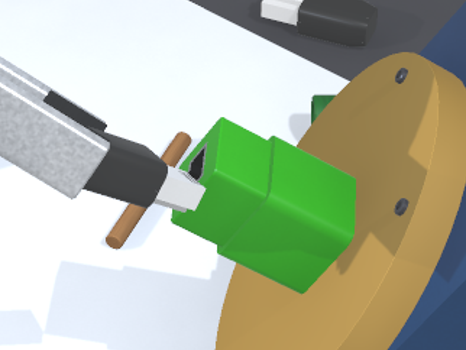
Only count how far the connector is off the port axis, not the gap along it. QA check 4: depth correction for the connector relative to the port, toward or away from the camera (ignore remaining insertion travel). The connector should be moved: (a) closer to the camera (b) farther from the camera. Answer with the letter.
b
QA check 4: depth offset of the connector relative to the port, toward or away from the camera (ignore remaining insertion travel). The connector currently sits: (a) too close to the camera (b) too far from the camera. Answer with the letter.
a
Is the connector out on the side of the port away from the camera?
No
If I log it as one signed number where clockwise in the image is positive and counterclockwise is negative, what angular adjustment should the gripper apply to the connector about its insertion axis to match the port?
29°
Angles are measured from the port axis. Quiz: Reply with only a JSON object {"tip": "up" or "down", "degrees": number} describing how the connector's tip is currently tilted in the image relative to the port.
{"tip": "up", "degrees": 7}
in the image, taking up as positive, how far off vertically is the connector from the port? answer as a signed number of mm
-6.0 mm
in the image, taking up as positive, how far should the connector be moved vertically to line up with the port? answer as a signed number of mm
+6.0 mm
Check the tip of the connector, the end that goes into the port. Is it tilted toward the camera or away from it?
Away from it
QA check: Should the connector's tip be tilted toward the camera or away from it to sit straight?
The tip should be tilted 20° toward the camera.
